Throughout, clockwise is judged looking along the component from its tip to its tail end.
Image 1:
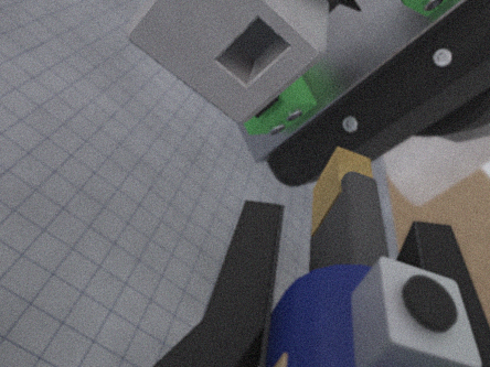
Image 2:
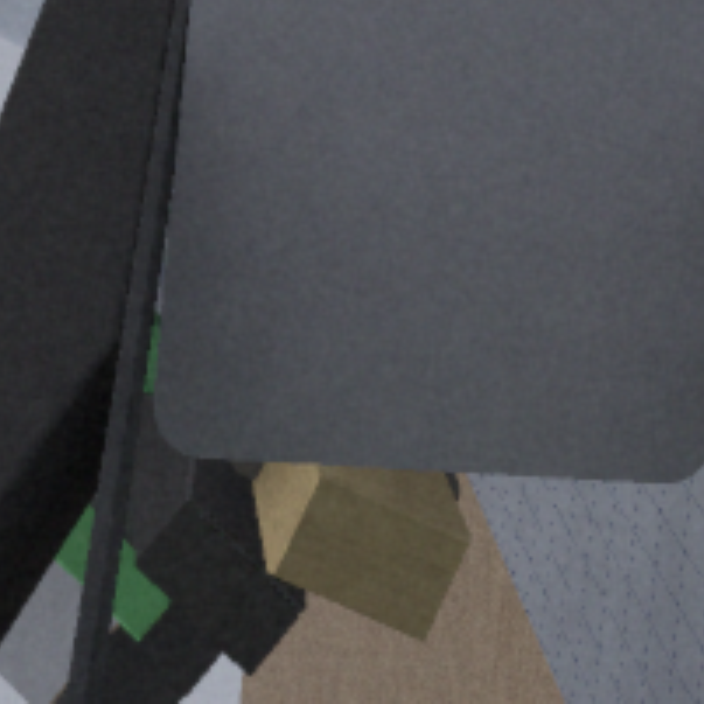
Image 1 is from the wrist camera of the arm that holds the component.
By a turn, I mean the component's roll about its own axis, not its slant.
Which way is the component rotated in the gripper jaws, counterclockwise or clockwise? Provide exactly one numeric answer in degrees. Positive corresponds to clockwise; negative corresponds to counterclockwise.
-16
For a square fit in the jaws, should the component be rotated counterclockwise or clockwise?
Clockwise
